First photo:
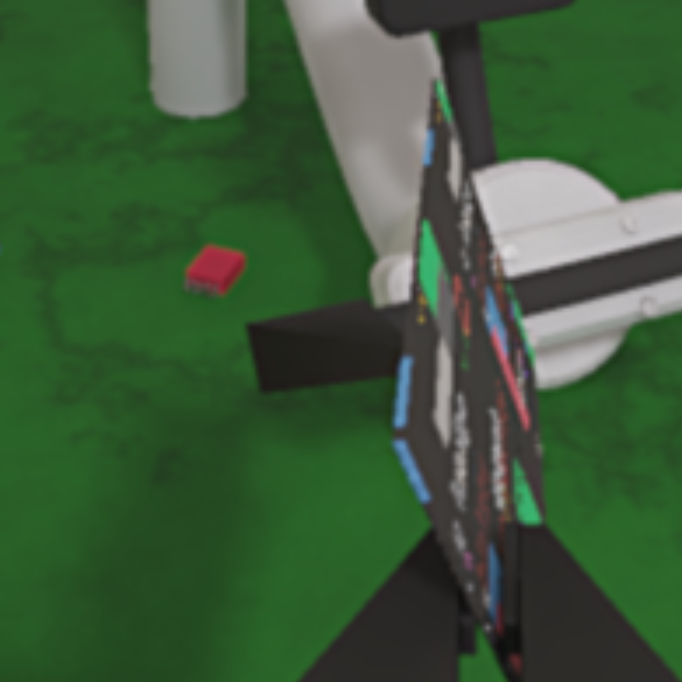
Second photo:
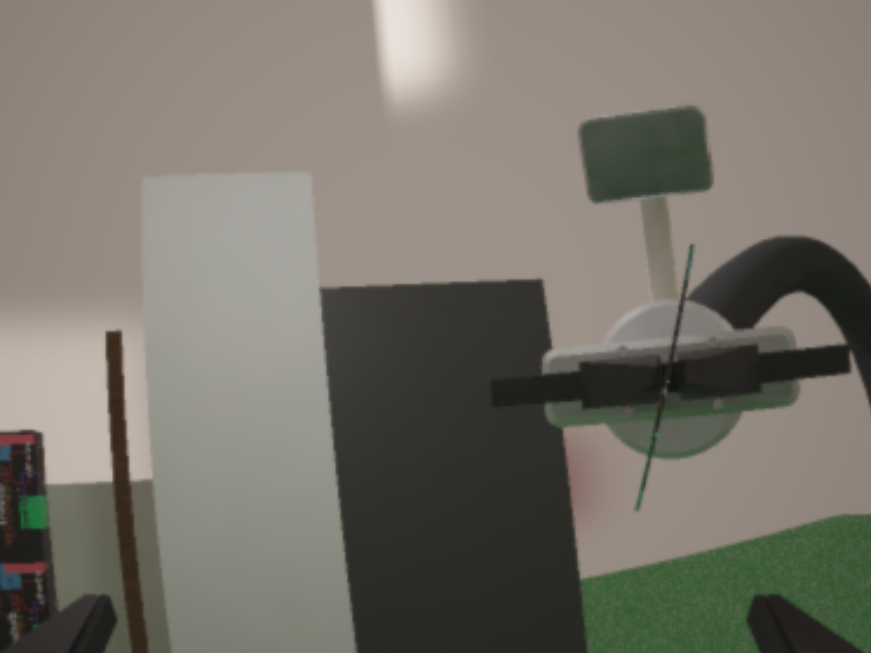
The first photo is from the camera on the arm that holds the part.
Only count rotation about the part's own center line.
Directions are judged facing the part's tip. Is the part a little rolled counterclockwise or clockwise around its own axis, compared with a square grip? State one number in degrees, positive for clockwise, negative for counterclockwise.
17

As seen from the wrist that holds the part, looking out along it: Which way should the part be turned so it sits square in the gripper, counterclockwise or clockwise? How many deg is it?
clockwise, 17 deg

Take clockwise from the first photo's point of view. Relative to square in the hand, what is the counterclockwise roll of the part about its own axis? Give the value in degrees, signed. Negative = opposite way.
17

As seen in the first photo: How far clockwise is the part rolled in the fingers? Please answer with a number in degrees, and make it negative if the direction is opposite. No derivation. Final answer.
-17
